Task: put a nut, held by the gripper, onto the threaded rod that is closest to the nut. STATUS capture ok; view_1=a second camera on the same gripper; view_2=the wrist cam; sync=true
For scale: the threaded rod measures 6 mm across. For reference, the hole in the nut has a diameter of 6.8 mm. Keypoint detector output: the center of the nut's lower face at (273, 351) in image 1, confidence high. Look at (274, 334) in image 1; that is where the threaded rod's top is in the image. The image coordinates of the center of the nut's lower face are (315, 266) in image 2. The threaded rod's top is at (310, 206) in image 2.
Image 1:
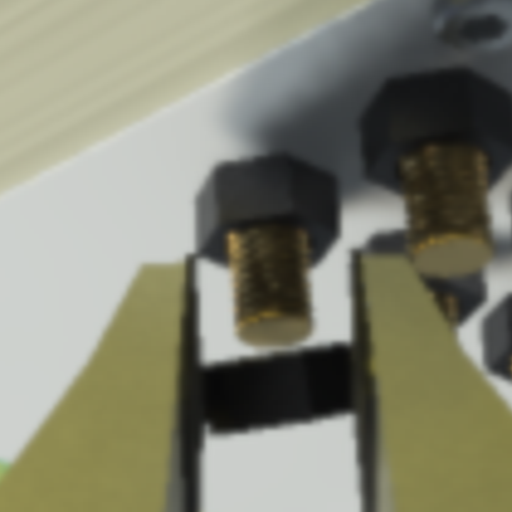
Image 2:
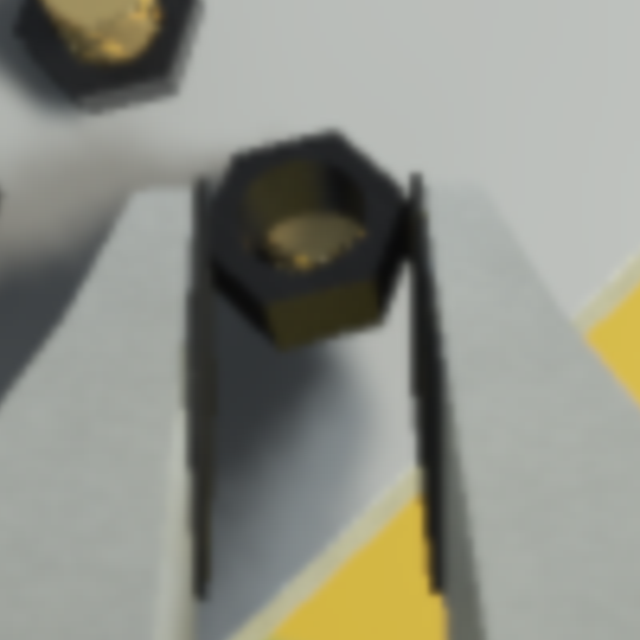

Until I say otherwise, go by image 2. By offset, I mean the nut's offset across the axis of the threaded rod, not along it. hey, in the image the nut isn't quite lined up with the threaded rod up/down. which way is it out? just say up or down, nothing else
down
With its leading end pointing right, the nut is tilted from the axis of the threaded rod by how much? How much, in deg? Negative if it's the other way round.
6
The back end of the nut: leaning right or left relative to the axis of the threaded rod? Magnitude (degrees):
Left, 6 degrees
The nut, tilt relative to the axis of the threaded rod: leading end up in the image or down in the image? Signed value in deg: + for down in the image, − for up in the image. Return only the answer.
23
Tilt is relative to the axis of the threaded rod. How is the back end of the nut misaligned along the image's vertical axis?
Tilted up
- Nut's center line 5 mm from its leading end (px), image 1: (284, 422)
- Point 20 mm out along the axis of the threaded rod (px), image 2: (295, 128)
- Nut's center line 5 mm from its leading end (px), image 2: (301, 215)
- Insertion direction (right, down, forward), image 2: [0.03, 0.19, 0.98]
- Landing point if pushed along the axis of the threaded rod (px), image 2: (317, 275)
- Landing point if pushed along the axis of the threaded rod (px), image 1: (270, 313)
